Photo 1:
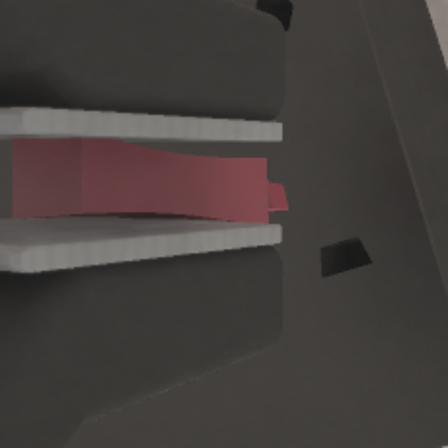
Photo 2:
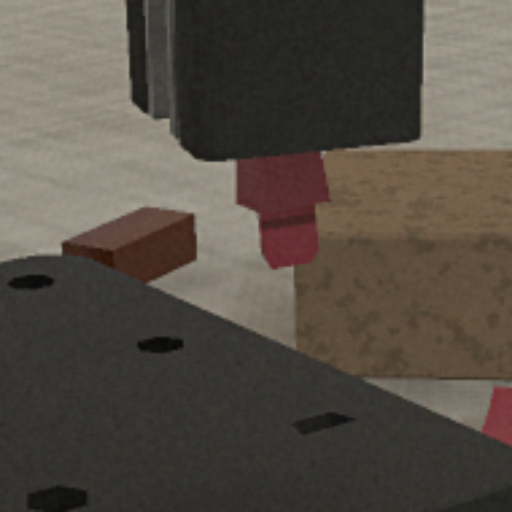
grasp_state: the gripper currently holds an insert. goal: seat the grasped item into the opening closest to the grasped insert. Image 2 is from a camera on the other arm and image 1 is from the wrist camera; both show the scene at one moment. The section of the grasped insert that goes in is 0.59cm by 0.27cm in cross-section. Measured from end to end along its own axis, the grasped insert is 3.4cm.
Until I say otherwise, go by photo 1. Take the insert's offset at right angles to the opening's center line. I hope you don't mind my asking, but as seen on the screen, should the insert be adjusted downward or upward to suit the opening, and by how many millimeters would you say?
Downward, 7 mm

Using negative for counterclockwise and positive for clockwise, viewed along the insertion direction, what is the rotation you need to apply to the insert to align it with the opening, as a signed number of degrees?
-13°

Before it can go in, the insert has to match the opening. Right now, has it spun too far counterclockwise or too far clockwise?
clockwise

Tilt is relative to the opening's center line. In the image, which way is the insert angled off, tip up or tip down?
Tip down

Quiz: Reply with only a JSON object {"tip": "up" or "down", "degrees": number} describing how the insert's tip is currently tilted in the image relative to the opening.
{"tip": "down", "degrees": 5}
